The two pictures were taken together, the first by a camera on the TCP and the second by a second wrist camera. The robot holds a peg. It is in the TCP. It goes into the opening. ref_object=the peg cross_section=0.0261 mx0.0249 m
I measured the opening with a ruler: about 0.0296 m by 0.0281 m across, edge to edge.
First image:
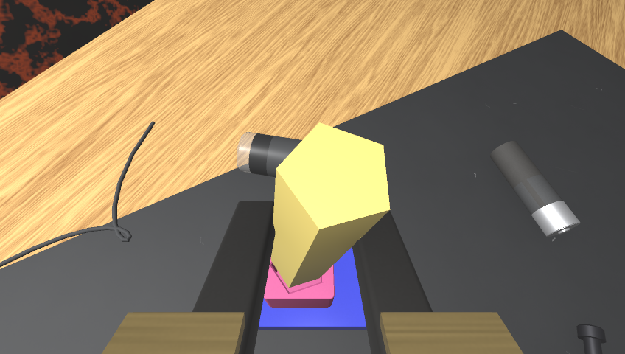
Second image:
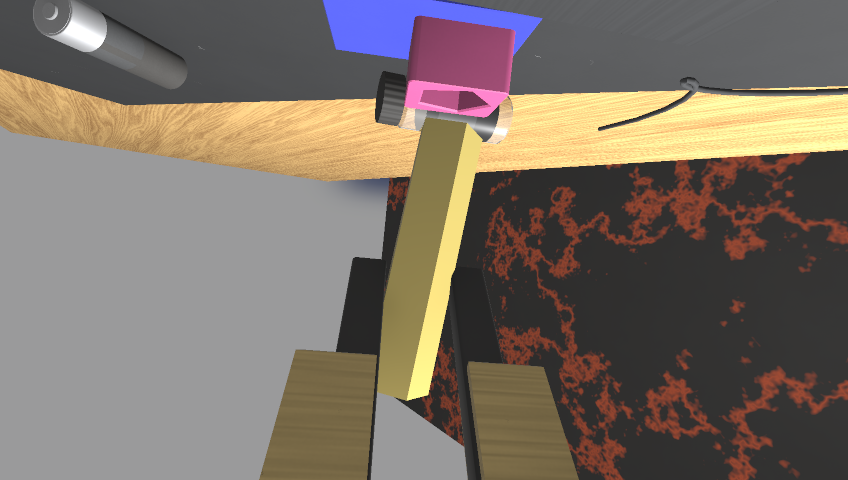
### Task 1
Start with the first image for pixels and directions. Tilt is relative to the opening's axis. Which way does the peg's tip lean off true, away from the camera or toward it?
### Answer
Away
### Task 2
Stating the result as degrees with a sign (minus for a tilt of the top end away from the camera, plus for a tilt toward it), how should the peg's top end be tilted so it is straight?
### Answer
-7°
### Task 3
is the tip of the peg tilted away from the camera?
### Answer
yes
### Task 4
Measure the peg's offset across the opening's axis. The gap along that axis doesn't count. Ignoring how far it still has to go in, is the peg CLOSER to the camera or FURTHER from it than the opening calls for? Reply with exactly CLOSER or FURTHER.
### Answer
CLOSER
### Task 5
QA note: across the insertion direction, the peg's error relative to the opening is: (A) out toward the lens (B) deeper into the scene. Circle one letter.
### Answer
A
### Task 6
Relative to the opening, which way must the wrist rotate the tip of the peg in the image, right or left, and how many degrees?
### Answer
Right, 6 degrees
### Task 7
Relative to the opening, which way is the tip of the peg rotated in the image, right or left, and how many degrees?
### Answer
Left, 6 degrees
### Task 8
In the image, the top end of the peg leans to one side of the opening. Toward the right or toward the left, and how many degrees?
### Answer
Toward the right, 6°
